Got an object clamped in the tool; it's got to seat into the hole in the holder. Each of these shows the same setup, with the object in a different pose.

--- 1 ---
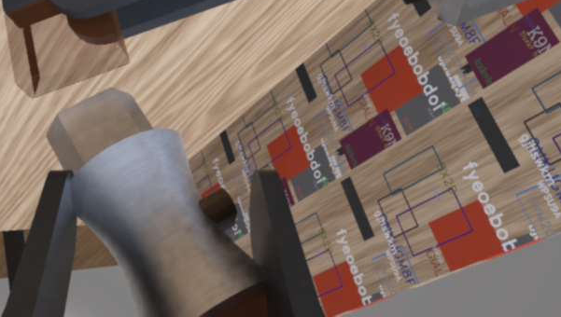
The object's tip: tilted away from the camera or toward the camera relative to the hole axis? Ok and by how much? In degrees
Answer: Away, 5°

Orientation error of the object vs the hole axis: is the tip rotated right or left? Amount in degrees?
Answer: Left, 15°

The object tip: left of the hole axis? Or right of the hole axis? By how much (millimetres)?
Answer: Right, 1.2 mm

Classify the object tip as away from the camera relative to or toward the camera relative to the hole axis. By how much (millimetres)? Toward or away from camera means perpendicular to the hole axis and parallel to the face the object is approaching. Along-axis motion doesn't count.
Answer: Away, 3.0 mm

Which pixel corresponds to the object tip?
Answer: (86, 106)

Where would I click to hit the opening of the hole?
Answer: (73, 73)

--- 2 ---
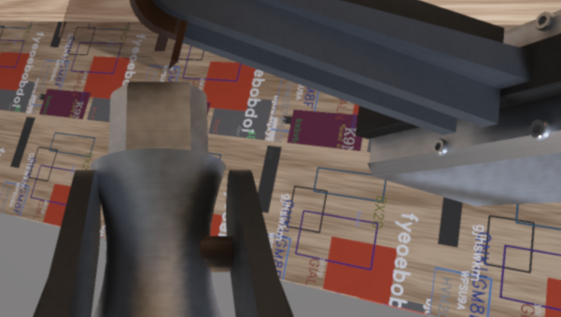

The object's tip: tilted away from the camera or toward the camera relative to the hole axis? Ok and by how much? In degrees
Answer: Away, 9°

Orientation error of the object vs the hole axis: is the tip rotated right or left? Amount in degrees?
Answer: Left, 12°

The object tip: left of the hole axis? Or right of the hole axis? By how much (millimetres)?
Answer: Right, 11.3 mm

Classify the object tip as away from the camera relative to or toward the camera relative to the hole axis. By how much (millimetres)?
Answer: Away, 7.4 mm

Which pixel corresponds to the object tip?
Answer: (158, 86)

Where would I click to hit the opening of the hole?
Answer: (117, 50)
